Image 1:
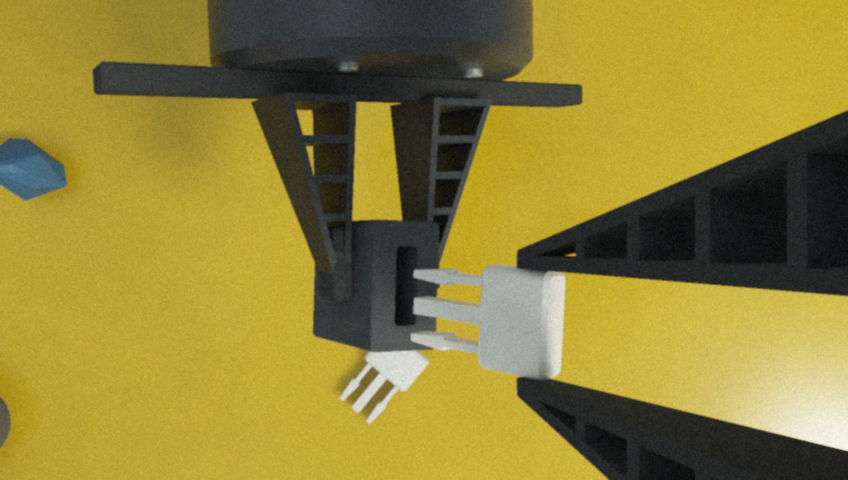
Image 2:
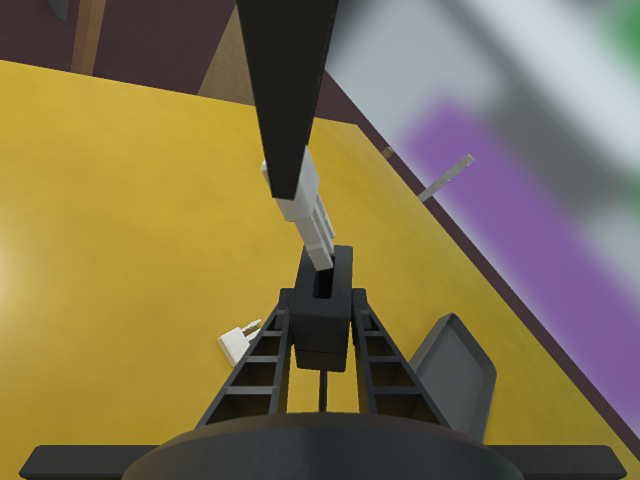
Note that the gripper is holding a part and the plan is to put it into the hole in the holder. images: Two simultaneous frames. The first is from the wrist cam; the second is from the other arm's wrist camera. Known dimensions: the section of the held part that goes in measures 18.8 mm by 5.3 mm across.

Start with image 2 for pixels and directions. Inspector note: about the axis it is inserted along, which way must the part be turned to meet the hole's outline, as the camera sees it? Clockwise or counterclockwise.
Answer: clockwise

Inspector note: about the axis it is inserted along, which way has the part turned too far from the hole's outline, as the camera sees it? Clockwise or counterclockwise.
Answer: counterclockwise

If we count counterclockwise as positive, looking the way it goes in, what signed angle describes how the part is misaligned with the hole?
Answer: 2°

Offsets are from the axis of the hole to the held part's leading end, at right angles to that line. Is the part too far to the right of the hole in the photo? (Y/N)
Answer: Y

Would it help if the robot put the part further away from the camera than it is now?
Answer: No

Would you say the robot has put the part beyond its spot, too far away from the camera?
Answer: Yes

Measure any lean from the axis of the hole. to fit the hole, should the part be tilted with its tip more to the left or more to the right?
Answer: left

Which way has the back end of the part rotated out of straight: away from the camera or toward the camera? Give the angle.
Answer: Away from the camera, 5°

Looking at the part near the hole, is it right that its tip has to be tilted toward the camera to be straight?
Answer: No
